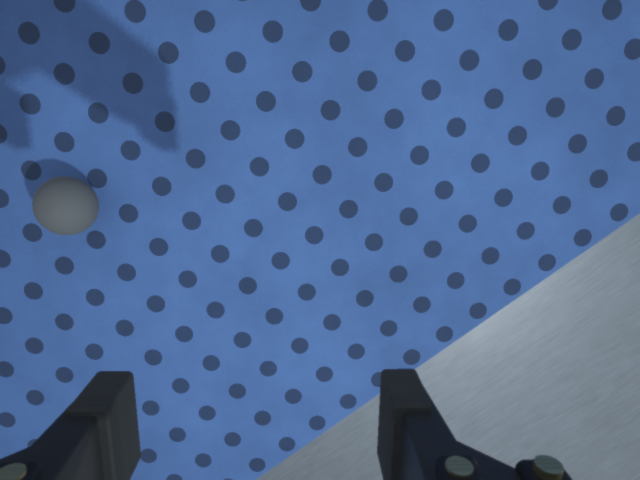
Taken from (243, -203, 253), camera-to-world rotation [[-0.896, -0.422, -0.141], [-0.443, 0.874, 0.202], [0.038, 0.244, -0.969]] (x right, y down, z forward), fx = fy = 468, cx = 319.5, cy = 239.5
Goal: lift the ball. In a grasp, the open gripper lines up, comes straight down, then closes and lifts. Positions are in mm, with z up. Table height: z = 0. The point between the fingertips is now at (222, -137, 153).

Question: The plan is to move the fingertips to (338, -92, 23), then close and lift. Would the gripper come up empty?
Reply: Yes

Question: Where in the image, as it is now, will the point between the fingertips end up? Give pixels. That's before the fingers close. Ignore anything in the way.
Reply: (30, 241)

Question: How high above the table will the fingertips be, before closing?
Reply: 23 mm
